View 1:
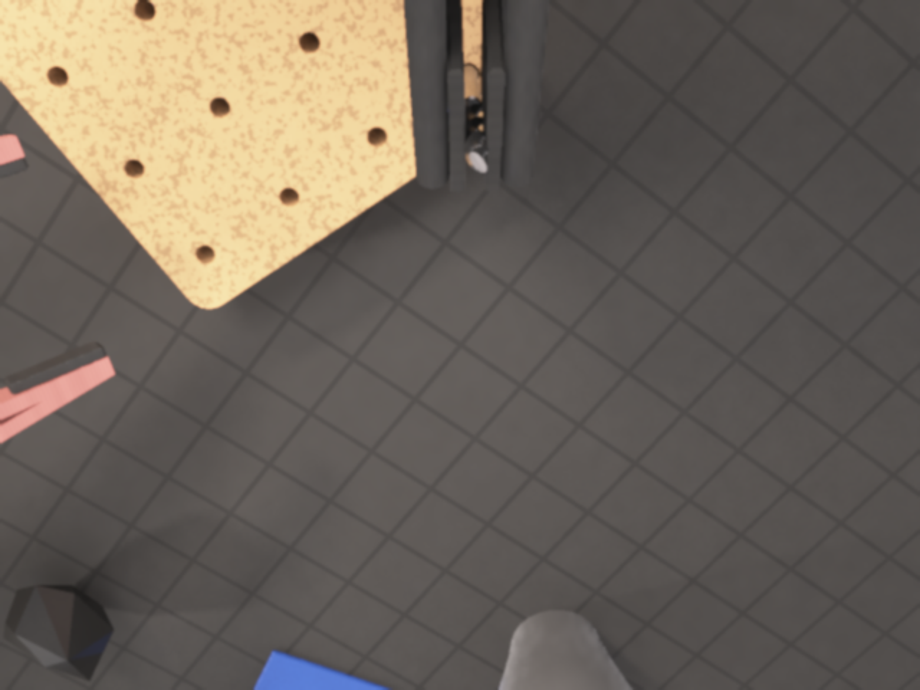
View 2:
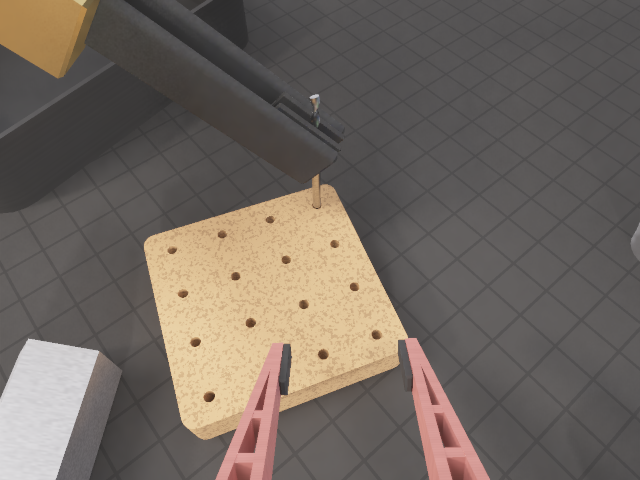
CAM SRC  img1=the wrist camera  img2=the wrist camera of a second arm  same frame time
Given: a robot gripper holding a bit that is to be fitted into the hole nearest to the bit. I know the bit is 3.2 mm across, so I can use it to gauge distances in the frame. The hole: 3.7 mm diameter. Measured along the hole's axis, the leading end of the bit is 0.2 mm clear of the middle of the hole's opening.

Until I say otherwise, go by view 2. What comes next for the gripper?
It's lined up and straight, so slide it straight in.
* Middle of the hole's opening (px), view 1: (469, 74)
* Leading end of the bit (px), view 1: (468, 74)
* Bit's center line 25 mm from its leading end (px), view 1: (471, 106)
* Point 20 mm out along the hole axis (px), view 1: (472, 99)
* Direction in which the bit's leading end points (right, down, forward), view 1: [-0.01, -0.43, 0.90]
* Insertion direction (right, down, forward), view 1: [-0.01, -0.43, 0.90]
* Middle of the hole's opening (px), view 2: (317, 205)
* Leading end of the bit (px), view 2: (316, 205)
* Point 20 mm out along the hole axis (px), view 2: (316, 173)
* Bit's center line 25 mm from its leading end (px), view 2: (315, 164)
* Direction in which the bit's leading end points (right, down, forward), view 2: [0.00, 0.52, 0.85]
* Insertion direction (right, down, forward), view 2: [0.00, 0.52, 0.85]
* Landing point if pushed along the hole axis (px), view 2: (316, 205)
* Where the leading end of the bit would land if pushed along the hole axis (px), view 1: (468, 74)

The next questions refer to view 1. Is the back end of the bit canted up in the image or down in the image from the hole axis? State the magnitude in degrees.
0°
